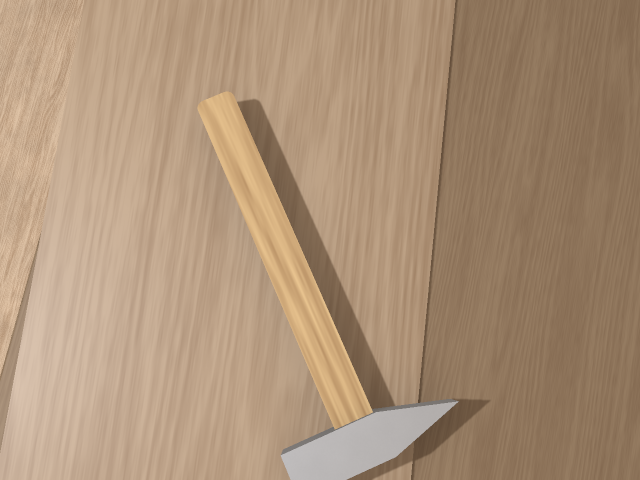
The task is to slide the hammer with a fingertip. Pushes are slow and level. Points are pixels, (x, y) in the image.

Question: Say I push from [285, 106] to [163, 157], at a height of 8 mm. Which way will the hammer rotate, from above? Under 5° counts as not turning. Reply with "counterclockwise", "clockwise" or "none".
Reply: counterclockwise
